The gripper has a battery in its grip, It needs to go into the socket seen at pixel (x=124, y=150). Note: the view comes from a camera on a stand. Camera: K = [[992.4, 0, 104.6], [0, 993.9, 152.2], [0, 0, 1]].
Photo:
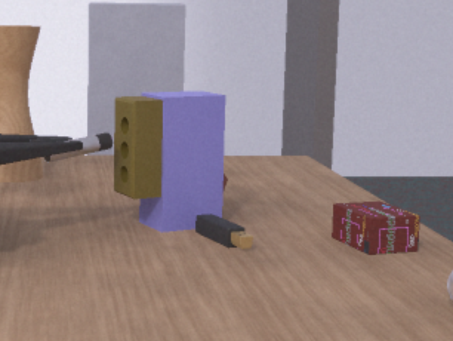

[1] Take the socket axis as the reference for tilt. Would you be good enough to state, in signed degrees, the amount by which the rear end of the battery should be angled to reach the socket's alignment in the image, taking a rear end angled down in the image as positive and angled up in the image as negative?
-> -8°
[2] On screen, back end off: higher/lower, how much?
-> Lower, 8°
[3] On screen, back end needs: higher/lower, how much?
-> Higher, 8°
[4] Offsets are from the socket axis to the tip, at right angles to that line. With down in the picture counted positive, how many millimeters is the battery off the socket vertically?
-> -7 mm
